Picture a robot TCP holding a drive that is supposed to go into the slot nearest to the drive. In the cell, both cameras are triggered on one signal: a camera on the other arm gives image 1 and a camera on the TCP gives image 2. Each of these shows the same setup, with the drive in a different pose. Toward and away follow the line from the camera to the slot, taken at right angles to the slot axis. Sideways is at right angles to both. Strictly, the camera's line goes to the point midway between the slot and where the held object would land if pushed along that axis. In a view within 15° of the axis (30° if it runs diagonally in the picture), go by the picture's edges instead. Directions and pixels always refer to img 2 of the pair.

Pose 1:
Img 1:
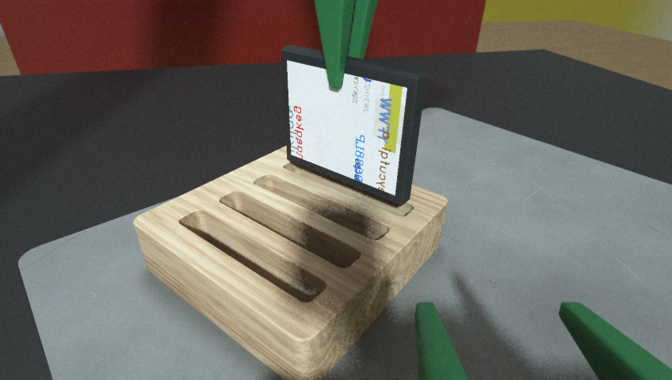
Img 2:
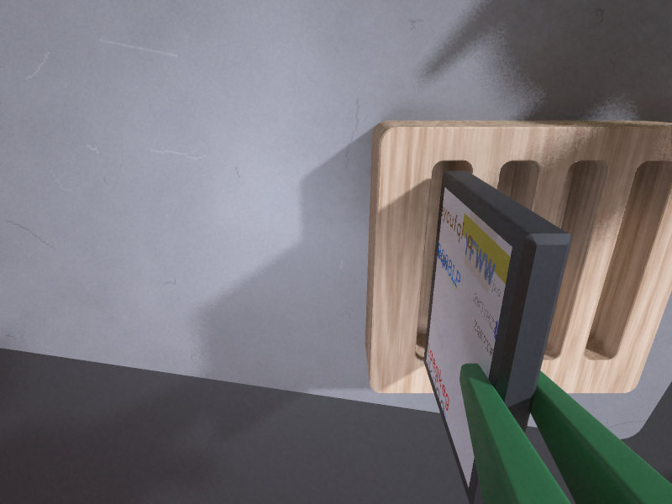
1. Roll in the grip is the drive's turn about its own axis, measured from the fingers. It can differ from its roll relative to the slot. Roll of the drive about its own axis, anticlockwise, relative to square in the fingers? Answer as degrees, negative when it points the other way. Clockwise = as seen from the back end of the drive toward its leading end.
0.0
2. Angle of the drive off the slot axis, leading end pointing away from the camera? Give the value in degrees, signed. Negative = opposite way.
0.0
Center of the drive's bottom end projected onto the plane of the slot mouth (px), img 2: (440, 271)
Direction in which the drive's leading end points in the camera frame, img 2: [0.00, -0.38, 0.93]
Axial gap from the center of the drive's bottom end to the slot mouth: 2.7 mm

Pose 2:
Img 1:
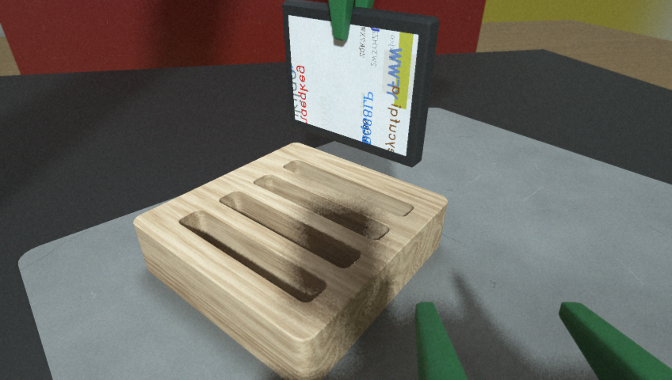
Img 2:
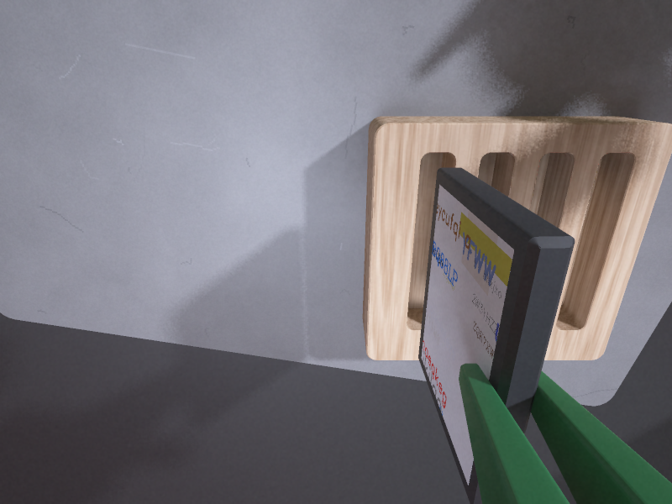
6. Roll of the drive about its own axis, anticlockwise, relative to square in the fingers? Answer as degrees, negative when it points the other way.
0.1
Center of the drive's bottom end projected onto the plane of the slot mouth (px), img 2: (423, 246)
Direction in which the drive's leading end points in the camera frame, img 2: [-0.04, -0.40, 0.92]
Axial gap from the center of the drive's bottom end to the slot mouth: 20.9 mm
